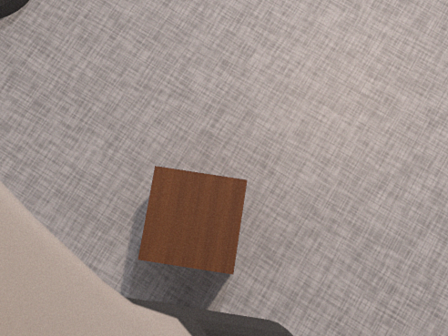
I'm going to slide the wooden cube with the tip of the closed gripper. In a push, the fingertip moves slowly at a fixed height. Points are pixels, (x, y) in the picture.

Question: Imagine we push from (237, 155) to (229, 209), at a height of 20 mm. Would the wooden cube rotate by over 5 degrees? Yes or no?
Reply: Yes
